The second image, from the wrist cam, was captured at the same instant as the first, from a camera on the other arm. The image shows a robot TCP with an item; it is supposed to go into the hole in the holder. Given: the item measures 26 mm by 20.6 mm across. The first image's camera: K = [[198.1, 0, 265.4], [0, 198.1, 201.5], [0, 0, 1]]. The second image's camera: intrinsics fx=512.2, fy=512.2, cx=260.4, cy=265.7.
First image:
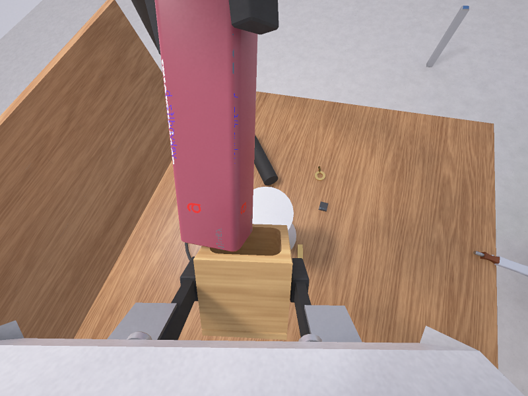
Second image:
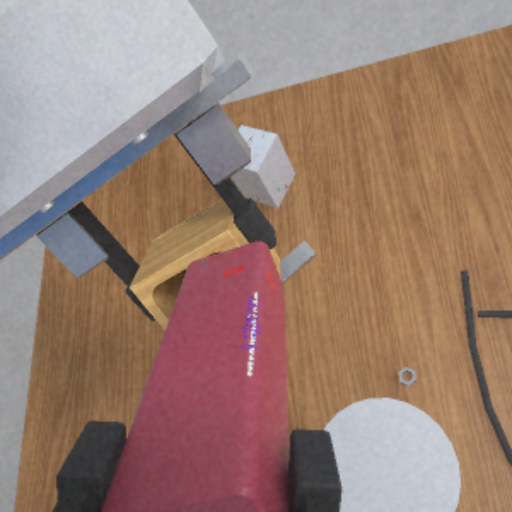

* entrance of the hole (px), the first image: [247, 238]
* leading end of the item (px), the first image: [218, 235]
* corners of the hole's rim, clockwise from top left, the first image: [221, 225], [280, 227], [282, 256], [206, 253]
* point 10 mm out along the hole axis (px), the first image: [247, 218]
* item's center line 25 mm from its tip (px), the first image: [216, 180]
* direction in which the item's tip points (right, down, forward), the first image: [-0.05, 0.94, 0.34]
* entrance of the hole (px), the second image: [206, 299]
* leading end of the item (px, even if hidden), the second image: [236, 279]
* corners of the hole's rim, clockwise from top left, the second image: [145, 291], [224, 246], [266, 305], [190, 346]
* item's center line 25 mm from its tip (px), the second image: [229, 323]
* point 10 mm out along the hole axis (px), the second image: [203, 315]
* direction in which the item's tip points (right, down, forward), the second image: [0.03, -0.44, 0.90]
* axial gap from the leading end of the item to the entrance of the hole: 2 mm
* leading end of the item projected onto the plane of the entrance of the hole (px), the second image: [236, 276]
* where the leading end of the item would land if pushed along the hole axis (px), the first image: [219, 239]
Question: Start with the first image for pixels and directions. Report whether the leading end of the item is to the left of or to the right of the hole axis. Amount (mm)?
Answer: 13 mm left
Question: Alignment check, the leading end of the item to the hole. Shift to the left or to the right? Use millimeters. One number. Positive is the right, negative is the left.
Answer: +13
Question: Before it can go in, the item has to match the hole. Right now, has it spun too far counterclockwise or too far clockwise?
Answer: clockwise
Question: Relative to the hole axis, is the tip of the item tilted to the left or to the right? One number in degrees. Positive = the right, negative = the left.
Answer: -1
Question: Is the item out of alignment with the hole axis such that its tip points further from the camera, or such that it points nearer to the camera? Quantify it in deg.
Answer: 1 degree further
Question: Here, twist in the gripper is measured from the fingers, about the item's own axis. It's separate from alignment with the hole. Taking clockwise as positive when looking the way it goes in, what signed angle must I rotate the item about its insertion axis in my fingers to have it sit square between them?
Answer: 22°
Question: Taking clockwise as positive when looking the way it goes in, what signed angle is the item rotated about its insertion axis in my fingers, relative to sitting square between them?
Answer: -22°
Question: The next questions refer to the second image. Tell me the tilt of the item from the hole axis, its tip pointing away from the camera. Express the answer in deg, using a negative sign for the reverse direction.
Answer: -1
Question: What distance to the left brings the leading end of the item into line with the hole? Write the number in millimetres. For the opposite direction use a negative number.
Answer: +8
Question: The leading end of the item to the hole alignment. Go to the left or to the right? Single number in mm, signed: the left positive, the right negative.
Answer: +8
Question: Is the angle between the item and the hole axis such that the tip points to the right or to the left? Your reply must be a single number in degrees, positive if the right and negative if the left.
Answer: +1
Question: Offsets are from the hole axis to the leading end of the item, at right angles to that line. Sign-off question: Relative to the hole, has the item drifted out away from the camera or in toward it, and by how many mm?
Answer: In toward the camera, 10 mm
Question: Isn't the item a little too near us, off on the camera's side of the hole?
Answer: Yes
